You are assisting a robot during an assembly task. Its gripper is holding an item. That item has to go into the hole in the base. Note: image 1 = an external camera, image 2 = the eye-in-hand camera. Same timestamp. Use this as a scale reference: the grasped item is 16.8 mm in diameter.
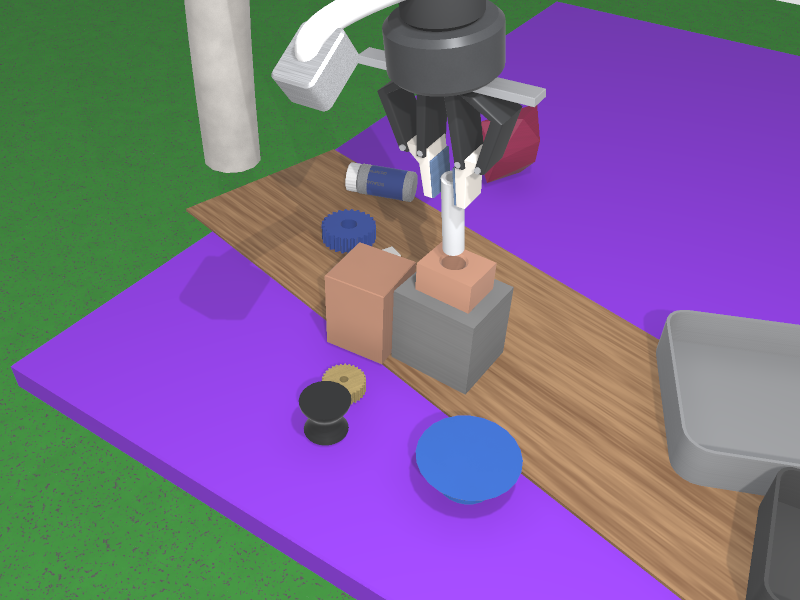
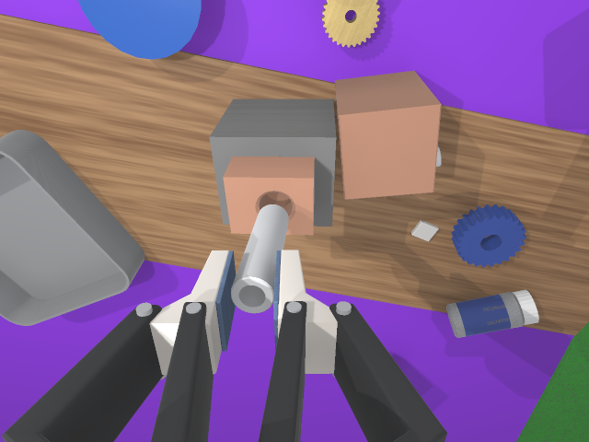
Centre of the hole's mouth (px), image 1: [453, 261]
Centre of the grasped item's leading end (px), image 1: [453, 248]
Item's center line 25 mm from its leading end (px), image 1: [453, 223]
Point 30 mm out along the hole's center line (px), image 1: [456, 229]
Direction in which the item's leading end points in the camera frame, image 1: [0.06, 0.67, 0.74]
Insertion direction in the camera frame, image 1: [-0.03, 0.77, 0.64]
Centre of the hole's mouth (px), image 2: [275, 208]
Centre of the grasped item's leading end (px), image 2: [273, 218]
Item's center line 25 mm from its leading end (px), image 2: [267, 240]
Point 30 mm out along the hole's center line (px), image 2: [269, 240]
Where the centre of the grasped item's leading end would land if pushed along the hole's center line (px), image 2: [275, 205]
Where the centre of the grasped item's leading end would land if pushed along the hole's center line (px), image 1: [452, 262]
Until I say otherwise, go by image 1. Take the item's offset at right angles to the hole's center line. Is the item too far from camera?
No
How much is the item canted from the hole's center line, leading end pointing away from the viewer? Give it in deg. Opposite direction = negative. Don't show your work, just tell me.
+8
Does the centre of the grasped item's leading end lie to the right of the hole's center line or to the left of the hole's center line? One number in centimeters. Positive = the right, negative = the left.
-0.13
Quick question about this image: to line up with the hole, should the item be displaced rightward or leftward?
It should be displaced rightward.
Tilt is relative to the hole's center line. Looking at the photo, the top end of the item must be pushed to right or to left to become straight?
right
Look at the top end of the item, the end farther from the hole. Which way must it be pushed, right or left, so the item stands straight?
Right
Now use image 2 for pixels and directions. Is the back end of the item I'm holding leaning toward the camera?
Yes.
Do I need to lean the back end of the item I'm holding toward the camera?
No.
